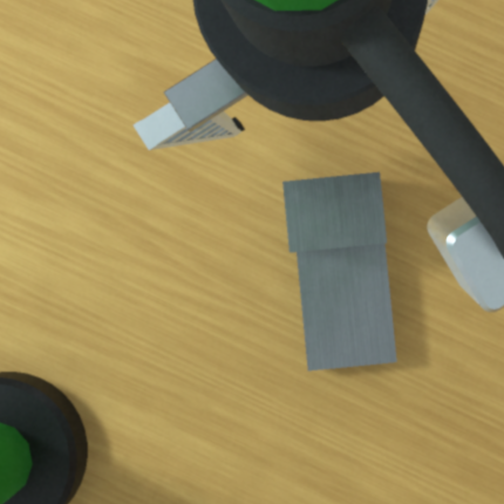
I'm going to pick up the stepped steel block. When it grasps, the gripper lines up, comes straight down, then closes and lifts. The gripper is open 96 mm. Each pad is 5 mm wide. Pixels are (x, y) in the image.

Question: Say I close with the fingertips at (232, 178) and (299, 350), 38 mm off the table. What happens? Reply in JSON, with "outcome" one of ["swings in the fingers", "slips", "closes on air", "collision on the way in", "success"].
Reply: {"outcome": "closes on air"}
